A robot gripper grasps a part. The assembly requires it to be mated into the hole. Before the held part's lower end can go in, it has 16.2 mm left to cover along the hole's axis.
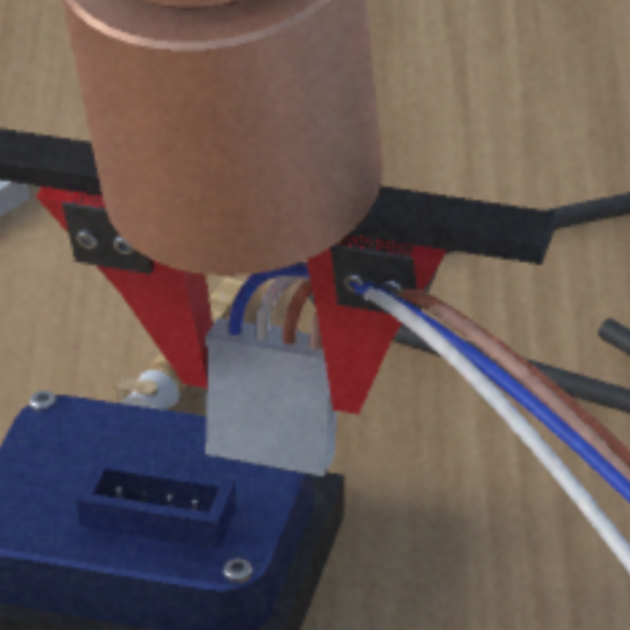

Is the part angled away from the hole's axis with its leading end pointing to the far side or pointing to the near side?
near side
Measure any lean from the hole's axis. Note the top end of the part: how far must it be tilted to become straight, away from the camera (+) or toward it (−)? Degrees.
-7°
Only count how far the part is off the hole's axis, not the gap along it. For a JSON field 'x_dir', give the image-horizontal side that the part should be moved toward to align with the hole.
left
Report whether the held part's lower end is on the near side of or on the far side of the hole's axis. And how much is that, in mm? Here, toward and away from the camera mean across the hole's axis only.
near side, 9.7 mm
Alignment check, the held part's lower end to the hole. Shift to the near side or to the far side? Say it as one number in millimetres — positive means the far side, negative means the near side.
9.7
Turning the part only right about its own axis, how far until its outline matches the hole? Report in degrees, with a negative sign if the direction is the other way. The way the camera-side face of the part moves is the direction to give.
0
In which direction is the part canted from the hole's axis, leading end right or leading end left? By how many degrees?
left, 5 degrees
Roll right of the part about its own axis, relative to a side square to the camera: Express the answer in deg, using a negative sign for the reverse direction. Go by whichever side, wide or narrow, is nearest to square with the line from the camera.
-15
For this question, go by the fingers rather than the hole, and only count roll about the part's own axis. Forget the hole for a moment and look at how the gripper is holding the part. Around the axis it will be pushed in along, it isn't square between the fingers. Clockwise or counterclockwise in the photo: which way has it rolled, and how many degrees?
counterclockwise, 4 degrees
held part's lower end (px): (270, 456)
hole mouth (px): (156, 490)
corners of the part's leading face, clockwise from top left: (217, 435), (334, 457), (324, 477), (205, 455)
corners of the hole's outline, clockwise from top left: (104, 468), (220, 486), (208, 512), (92, 494)
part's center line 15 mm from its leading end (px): (272, 398)
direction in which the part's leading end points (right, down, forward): [-0.05, 0.82, 0.58]
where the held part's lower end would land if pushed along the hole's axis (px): (272, 511)
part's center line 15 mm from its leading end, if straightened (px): (267, 403)
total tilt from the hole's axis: 9 degrees
